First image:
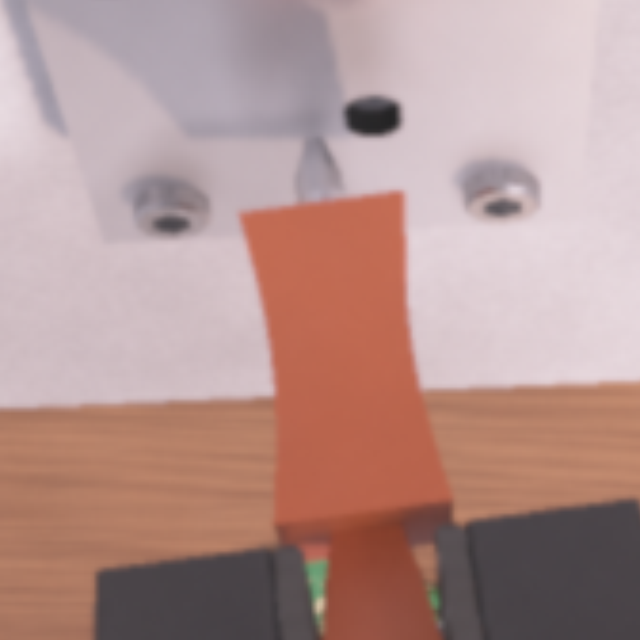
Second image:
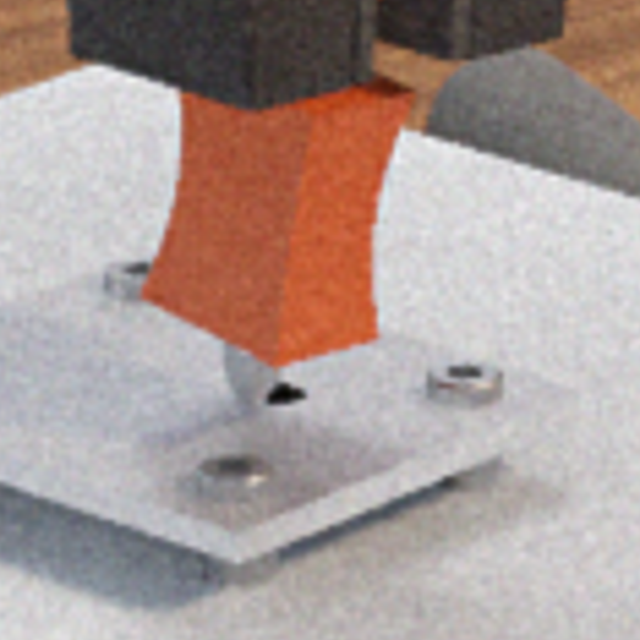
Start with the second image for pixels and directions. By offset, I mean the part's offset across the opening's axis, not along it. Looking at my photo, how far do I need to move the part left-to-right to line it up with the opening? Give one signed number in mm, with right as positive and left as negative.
+1.7 mm
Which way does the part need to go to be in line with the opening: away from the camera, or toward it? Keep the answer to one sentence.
It needs to go away from the camera.
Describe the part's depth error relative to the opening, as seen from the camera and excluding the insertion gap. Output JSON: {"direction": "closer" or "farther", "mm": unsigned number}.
{"direction": "closer", "mm": 3.8}
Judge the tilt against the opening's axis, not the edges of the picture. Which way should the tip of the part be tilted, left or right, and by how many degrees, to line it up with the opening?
Right, 9.8 degrees
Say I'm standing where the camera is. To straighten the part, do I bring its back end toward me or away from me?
Away
